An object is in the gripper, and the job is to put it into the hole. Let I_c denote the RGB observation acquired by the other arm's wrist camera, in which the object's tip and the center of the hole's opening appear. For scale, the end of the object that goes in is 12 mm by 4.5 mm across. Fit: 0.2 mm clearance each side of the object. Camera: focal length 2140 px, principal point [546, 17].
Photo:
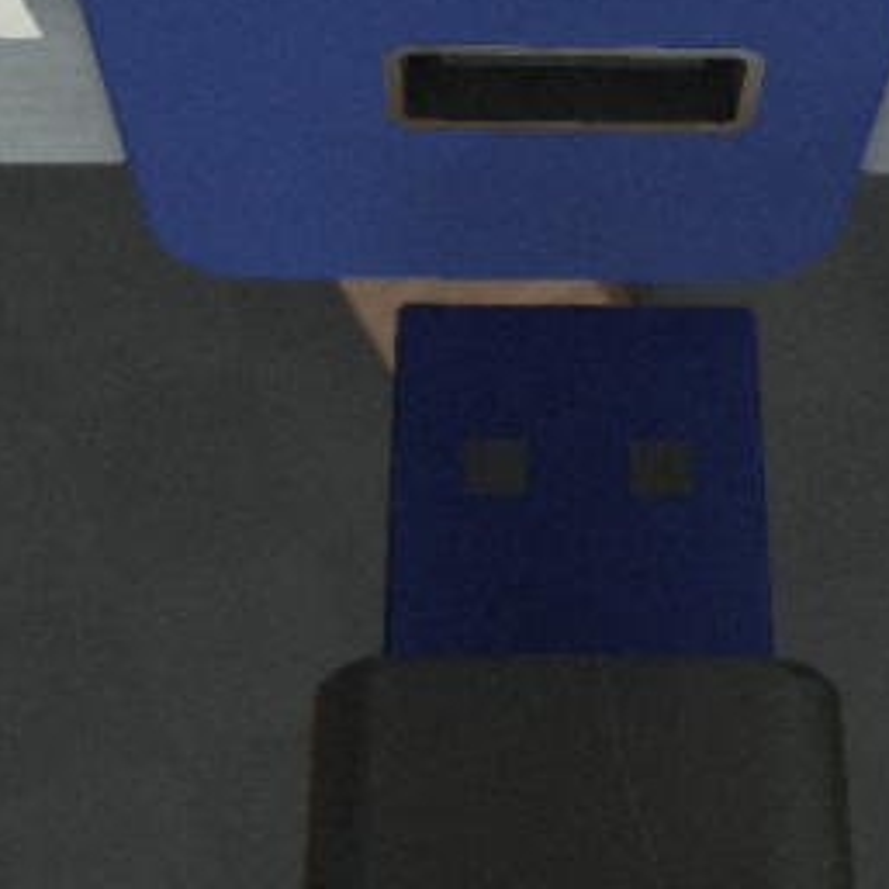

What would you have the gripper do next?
It's lined up and straight, so guide it straight in.
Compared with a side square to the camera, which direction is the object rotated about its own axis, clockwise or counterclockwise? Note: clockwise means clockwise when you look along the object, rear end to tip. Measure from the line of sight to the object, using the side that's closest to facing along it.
Clockwise
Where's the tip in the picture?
[574, 328]
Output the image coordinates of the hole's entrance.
[572, 88]
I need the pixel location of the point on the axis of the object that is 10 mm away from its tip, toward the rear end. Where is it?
[576, 621]
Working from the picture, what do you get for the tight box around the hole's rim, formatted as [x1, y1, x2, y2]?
[399, 51, 749, 122]
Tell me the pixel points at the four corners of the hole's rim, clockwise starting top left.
[399, 51], [749, 56], [735, 122], [403, 118]
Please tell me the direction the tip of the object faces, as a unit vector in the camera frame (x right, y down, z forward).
[0.00, -0.85, 0.52]
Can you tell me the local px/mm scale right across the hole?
27.4
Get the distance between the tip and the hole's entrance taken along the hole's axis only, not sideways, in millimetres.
9.4
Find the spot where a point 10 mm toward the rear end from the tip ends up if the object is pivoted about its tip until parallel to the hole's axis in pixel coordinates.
[576, 621]
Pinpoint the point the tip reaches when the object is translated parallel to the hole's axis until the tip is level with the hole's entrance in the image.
[572, 88]
